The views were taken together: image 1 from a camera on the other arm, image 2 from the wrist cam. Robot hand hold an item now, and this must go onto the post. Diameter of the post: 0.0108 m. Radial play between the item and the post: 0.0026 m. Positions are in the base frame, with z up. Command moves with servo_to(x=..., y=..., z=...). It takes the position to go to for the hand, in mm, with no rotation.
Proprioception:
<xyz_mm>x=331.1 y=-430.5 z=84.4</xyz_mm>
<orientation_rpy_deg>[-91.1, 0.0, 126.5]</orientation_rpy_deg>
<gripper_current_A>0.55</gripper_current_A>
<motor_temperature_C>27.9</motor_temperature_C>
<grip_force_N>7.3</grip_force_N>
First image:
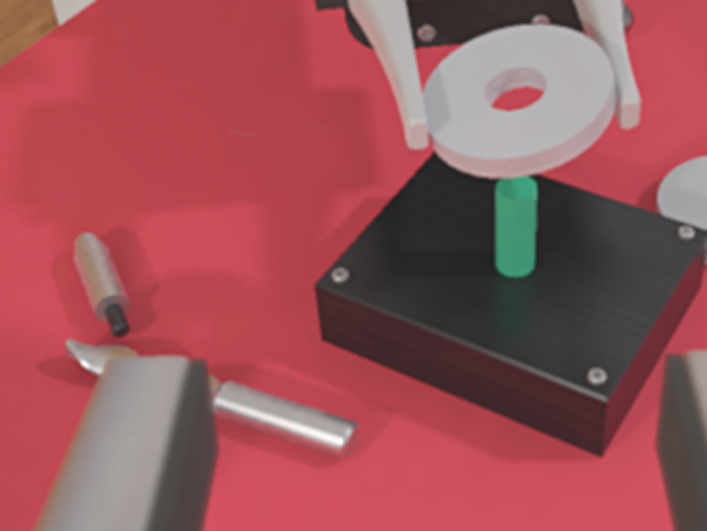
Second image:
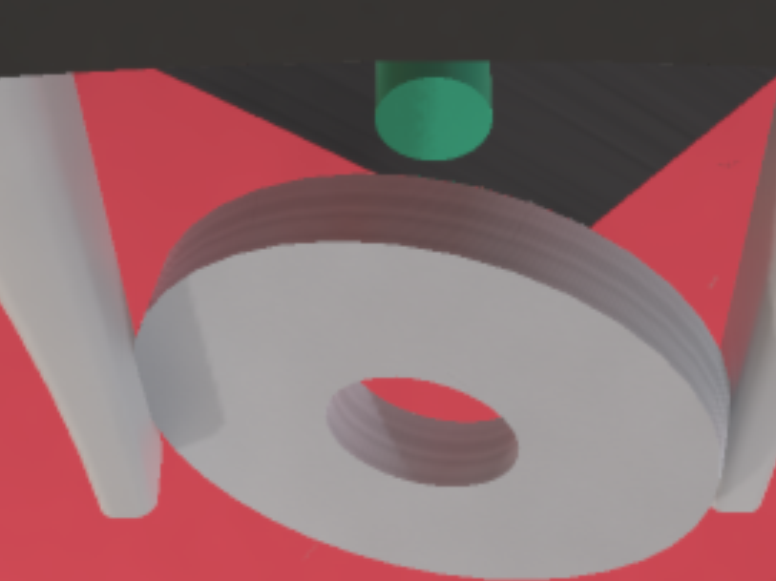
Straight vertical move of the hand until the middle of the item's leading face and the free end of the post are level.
servo_to(x=331.1, y=-430.5, z=56.5)

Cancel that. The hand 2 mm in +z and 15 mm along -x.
servo_to(x=316.1, y=-430.5, z=86.4)
